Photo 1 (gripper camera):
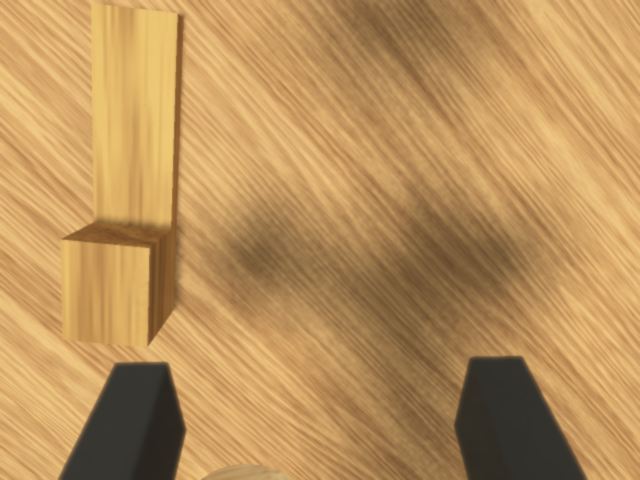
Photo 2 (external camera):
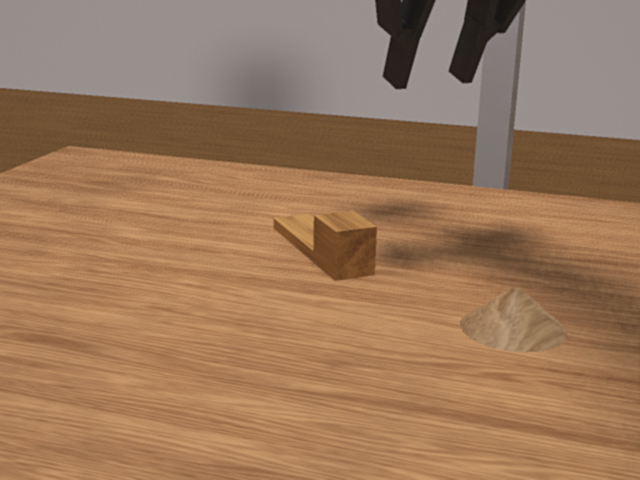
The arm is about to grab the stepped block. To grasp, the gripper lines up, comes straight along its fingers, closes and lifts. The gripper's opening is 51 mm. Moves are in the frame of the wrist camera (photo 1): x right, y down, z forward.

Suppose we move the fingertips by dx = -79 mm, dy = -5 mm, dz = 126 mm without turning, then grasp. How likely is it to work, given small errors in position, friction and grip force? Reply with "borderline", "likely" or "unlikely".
likely
